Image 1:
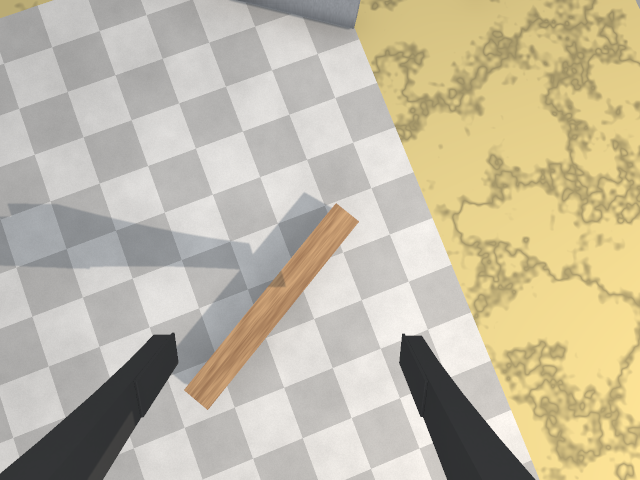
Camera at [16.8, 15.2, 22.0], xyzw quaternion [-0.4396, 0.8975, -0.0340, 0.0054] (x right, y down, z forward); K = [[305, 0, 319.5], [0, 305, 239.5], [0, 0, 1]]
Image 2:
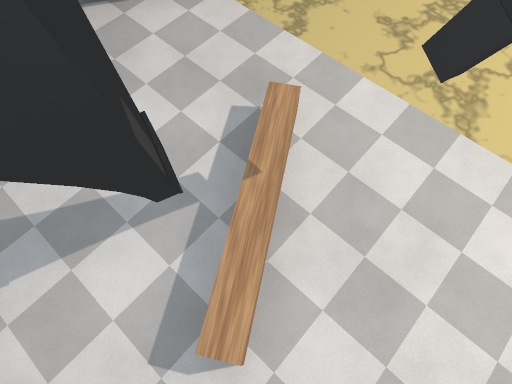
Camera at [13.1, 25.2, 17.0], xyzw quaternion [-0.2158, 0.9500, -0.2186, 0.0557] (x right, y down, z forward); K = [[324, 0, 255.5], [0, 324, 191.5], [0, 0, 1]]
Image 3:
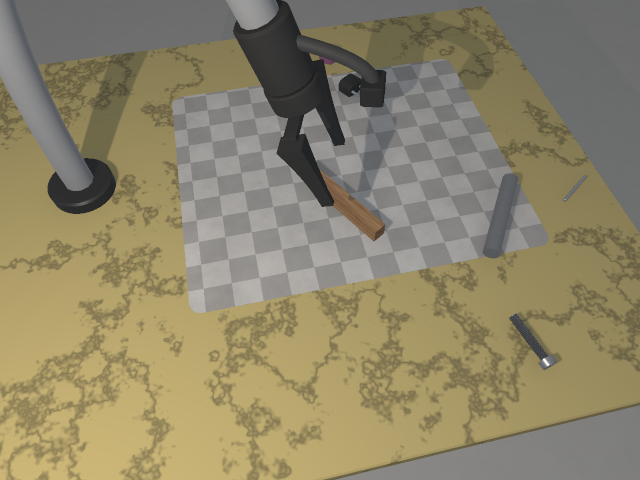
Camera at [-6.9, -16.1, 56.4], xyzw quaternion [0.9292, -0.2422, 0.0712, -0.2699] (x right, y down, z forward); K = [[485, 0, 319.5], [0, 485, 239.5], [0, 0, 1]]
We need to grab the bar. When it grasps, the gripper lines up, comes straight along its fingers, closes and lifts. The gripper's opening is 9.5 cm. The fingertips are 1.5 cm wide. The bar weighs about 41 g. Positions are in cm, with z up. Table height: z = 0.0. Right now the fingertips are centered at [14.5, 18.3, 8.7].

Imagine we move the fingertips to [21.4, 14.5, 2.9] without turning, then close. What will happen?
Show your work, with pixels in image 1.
Open fingertips: [202, 195] and [353, 197]
Their height above the table: 2.9 cm
Way in: clear.
Between the pads: nothing. They close 0.4 cm short of it.
Answer: The fingers miss it, and close on air.
